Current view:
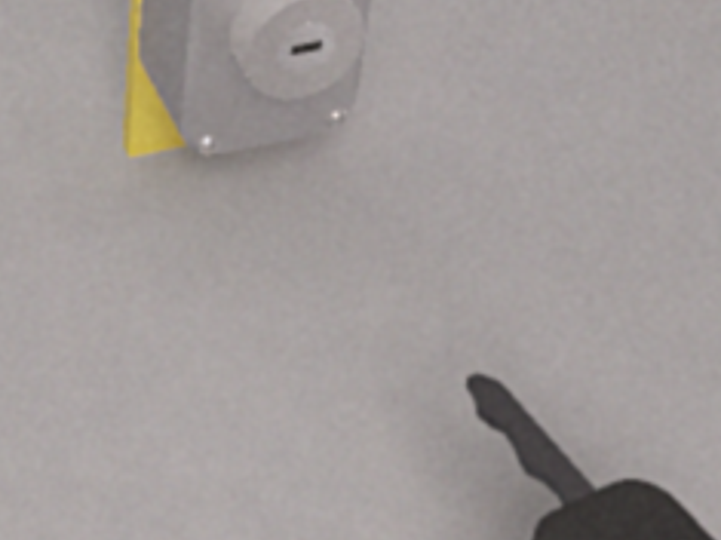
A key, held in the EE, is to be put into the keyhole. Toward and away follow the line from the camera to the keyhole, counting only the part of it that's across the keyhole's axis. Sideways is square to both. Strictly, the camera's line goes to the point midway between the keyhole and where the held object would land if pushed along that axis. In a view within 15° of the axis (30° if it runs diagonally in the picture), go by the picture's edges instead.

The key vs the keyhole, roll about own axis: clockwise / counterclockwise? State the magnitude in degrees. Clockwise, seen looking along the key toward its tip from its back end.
Unclear from this view: probably between 24 deg clockwise and 8 deg counterclockwise. I'd look again from closer, or from another side.
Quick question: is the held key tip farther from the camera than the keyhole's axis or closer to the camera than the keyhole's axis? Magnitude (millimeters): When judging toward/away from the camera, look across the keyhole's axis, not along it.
5.6 mm closer
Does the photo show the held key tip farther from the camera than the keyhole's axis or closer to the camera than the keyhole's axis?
Closer
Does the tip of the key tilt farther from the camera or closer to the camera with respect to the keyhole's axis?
Closer
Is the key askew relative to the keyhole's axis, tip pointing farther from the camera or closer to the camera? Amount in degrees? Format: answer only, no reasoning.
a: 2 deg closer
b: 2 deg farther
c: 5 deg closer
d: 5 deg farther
c
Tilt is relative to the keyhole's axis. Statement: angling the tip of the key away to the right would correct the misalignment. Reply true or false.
true
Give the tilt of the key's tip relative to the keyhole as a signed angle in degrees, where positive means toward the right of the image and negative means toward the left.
-8°
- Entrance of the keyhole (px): (306, 47)
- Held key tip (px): (471, 379)
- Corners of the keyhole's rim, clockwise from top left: (291, 46), (322, 40), (320, 49), (290, 55)
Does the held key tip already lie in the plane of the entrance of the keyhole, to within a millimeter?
No
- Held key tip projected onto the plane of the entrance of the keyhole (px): (259, 55)
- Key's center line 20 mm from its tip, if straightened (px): (539, 483)
